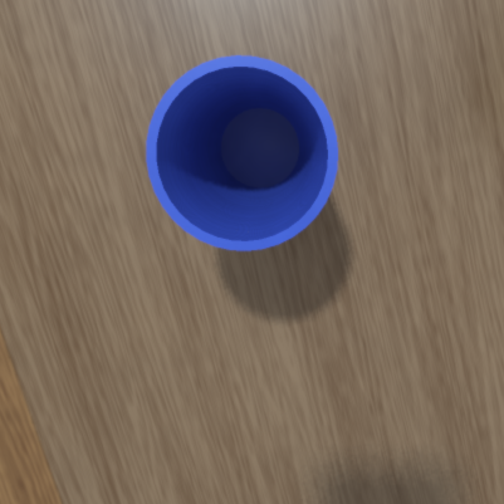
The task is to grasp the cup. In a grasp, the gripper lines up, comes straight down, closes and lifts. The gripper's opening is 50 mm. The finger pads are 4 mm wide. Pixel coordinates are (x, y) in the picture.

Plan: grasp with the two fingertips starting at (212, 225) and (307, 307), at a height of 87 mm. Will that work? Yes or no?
No
